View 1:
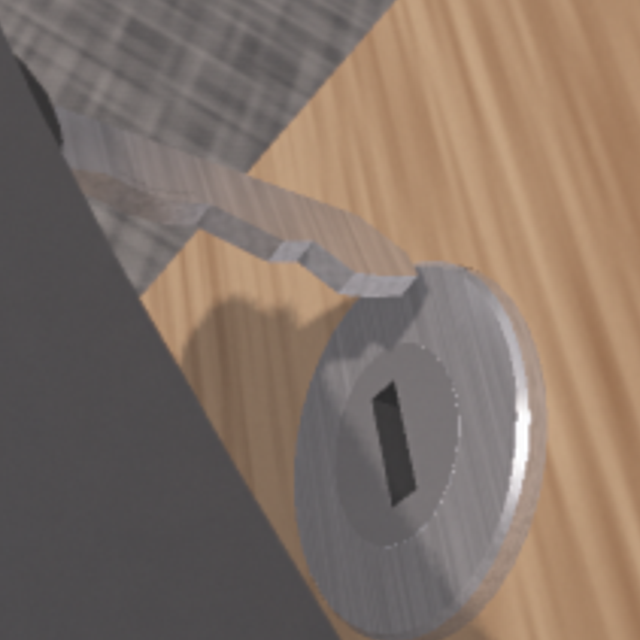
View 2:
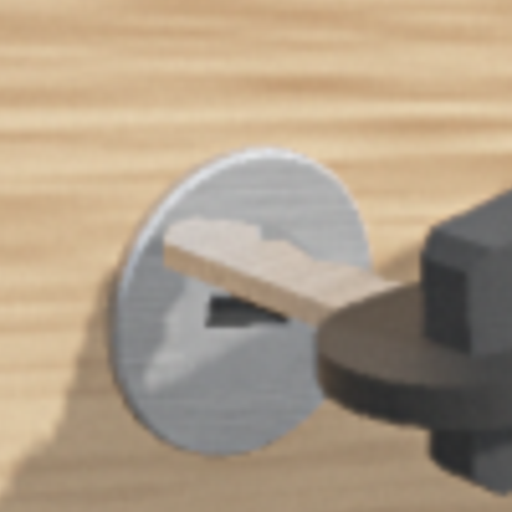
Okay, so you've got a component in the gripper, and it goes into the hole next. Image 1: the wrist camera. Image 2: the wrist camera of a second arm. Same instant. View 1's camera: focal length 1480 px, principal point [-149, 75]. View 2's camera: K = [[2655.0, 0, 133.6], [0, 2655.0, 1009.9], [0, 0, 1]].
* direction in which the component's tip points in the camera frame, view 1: [0.92, 0.33, 0.22]
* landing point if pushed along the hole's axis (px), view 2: [169, 227]

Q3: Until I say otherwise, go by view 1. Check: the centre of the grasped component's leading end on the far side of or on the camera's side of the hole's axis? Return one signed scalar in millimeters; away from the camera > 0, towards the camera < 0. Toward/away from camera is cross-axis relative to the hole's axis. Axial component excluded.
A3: +0.4

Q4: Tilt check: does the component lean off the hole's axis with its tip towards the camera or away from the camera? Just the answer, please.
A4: away
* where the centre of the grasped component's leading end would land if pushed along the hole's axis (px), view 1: [428, 281]
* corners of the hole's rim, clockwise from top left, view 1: [371, 399], [394, 379], [417, 489], [392, 508]
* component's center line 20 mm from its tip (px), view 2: [335, 291]

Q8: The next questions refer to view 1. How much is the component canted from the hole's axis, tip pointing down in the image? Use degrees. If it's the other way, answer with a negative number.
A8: +3

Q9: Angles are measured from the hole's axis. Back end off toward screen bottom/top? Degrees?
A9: Toward screen top, 3°
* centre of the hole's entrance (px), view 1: [393, 442]
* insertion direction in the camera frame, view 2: [-0.52, -0.48, 0.71]
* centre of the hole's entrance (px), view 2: [249, 309]
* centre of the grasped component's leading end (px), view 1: [403, 274]
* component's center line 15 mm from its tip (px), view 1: [206, 204]
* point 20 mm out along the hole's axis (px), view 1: [113, 369]

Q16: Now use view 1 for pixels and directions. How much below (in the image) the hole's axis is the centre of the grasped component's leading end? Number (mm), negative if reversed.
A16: -10.7
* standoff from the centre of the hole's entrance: 1.9 mm
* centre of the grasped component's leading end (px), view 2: [183, 234]
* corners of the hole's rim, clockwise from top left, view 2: [209, 293], [292, 290], [287, 324], [204, 328]

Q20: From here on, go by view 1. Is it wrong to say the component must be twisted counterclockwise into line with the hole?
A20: Yes
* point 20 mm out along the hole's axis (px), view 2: [398, 387]

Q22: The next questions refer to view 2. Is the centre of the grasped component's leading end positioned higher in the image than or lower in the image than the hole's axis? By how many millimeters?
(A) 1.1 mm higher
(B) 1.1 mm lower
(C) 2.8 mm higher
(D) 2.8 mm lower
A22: C

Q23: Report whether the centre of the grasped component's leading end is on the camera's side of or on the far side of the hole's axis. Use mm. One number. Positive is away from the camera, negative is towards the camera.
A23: -10.4

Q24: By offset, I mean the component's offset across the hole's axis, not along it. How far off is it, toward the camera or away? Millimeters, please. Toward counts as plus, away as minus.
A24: +10.4 mm
